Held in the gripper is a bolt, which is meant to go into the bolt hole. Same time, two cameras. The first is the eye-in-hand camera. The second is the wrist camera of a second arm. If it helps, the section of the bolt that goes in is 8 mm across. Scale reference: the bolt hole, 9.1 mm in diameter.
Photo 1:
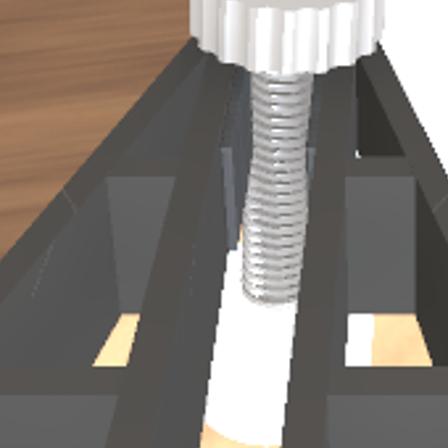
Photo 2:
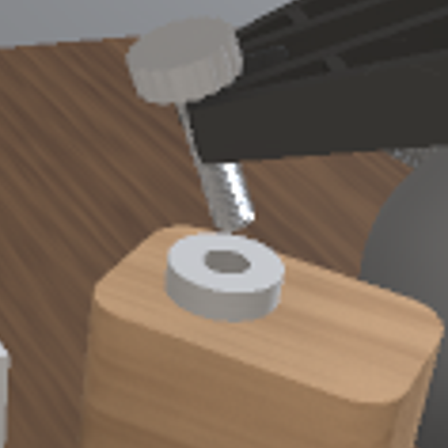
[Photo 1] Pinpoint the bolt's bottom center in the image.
(277, 287)
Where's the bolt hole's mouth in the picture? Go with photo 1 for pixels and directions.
(273, 322)
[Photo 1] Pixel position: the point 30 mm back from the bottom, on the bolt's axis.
(287, 36)
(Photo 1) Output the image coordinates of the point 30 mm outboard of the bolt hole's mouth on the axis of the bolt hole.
(267, 164)
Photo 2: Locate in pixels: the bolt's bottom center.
(235, 219)
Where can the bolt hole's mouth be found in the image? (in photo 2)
(226, 261)
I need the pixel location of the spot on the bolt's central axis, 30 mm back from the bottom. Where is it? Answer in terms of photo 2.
(191, 81)
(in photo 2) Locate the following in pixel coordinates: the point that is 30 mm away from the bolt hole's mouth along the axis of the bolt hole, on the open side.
(247, 116)
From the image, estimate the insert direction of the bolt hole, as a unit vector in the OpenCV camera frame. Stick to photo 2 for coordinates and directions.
[-0.09, 0.78, 0.62]
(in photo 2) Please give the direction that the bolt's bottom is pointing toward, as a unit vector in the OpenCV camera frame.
[0.29, 0.70, 0.65]
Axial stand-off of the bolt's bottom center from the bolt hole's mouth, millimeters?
8.7 mm
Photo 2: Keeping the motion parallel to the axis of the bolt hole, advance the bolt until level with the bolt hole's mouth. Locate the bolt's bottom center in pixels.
(229, 259)
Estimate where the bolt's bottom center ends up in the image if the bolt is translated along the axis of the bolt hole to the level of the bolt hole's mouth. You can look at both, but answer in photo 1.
(278, 329)
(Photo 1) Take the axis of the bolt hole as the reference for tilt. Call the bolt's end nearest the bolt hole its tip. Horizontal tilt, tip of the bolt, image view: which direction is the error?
Left
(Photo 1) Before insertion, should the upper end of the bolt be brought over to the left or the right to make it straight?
left
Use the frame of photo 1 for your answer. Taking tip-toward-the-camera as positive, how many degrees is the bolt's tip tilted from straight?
22 degrees
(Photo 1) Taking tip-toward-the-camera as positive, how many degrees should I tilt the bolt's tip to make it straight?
-22 degrees
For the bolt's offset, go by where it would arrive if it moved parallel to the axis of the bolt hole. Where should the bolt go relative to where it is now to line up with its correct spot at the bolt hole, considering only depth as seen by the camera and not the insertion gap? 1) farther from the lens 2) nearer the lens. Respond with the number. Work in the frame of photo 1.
1
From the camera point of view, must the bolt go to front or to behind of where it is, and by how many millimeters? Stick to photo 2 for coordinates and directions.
To front, 0.9 mm
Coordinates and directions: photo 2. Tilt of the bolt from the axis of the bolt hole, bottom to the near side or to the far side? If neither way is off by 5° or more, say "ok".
Far side
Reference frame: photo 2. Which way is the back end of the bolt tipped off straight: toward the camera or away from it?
The back end is tipped toward the camera.
